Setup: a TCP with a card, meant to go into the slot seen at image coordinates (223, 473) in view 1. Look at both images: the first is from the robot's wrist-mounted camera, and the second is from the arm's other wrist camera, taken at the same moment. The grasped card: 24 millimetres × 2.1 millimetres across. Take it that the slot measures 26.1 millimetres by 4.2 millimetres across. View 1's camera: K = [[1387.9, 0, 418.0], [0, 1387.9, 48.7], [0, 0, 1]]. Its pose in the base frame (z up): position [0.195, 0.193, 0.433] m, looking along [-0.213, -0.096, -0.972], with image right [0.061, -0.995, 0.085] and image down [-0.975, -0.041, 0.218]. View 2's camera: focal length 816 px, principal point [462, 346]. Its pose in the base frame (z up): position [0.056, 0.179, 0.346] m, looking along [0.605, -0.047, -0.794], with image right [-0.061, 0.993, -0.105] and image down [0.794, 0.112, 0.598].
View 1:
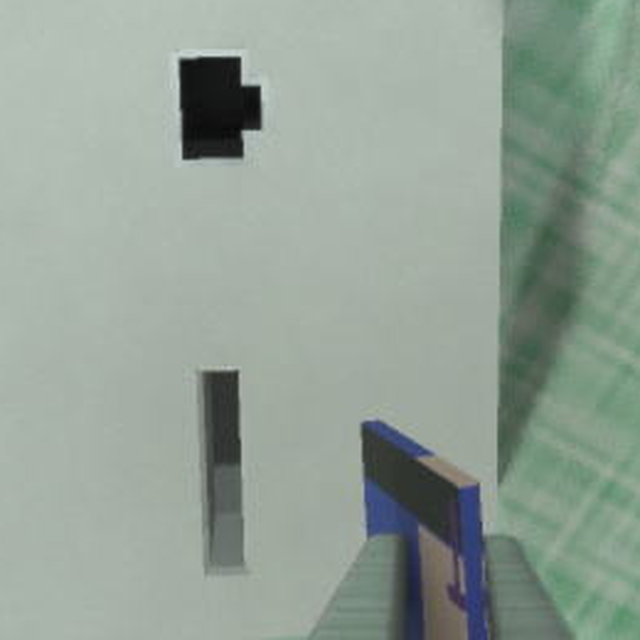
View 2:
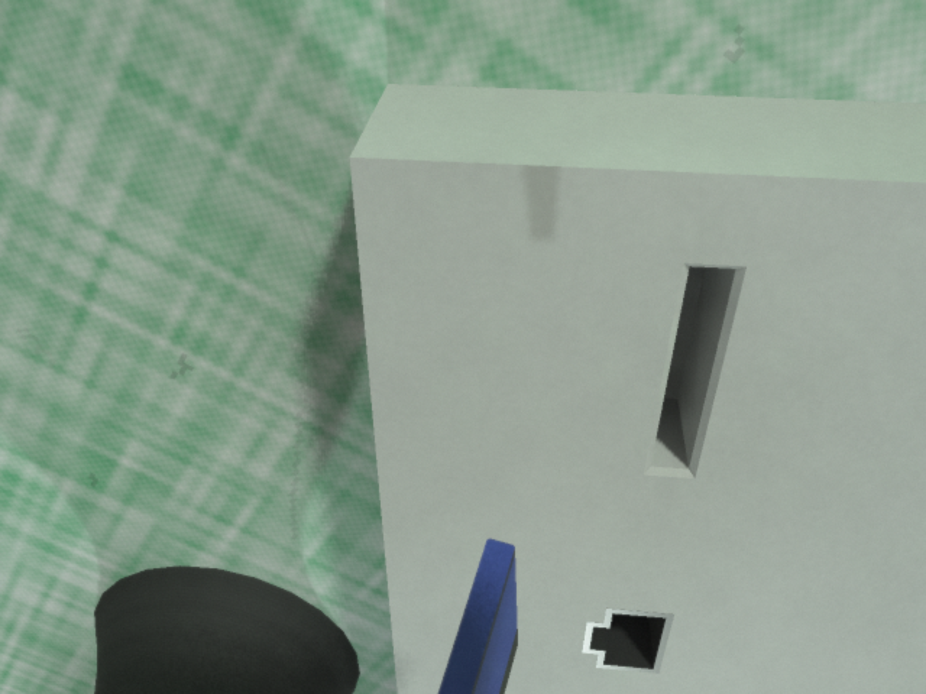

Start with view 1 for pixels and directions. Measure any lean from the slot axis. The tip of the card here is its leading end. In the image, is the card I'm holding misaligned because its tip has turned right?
No
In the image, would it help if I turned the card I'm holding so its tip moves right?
Yes
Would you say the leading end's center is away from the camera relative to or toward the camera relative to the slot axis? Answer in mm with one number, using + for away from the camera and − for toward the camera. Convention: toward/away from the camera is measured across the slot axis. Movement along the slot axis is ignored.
-5.7
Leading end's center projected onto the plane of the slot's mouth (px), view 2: [519, 409]
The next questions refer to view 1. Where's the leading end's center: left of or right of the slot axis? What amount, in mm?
Right, 16.9 mm
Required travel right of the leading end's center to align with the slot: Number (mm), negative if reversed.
-16.9
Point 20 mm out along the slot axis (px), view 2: [718, 535]
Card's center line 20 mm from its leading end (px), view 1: [433, 592]
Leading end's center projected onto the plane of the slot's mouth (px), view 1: [365, 427]
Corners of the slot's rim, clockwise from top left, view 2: [690, 270], [737, 272], [689, 473], [651, 470]
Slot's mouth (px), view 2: [689, 381]
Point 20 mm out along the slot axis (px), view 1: [214, 570]
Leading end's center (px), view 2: [505, 596]
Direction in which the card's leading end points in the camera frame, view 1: [-0.29, 0.09, 0.95]
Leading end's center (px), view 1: [375, 538]
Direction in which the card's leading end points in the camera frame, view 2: [0.31, -0.78, 0.54]
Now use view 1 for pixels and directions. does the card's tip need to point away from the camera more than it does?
no
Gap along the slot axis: 23.9 mm
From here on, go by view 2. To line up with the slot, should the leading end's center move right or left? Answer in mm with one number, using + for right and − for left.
17.6
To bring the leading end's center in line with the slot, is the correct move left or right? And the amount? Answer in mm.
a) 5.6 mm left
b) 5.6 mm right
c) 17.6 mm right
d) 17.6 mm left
c
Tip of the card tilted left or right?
Right
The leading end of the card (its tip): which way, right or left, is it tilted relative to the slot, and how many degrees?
Right, 14°
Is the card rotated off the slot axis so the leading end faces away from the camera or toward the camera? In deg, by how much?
Toward, 16°
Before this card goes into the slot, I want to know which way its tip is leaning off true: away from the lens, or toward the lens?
Toward the lens
